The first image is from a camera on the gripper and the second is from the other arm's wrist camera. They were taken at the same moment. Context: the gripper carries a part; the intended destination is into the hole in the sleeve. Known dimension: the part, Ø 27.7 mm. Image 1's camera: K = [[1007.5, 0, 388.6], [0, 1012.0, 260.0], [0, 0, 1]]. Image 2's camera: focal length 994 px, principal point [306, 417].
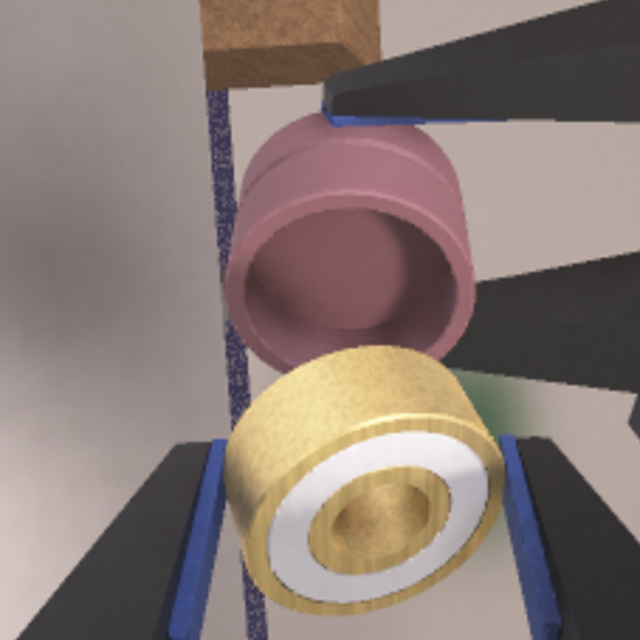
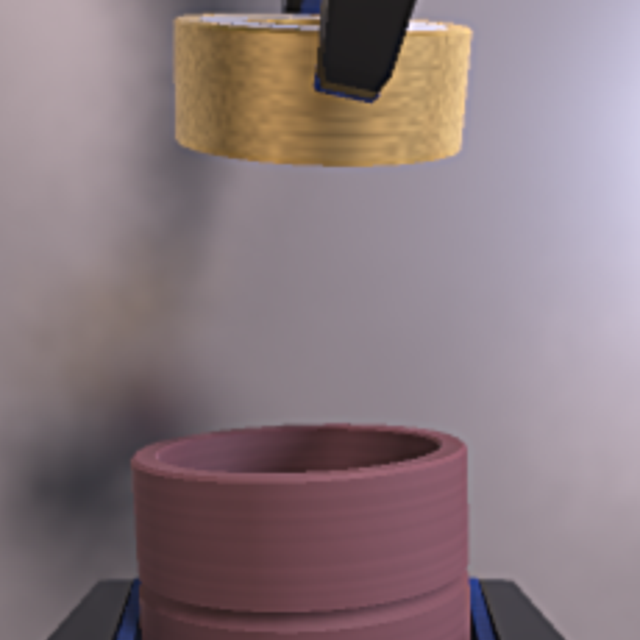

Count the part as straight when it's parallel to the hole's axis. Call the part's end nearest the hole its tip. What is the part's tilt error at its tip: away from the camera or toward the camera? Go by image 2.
The tip is off by 17° away from the camera.
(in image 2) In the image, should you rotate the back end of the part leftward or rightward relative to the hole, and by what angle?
Leftward, 4°
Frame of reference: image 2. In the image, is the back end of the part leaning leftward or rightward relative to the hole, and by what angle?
Rightward, 4°
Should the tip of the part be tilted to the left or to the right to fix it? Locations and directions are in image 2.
The tip should be tilted to the right.
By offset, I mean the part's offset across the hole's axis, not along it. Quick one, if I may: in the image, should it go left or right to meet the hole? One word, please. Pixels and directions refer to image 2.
left
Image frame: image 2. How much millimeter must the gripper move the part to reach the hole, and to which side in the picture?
3.1 mm to the left
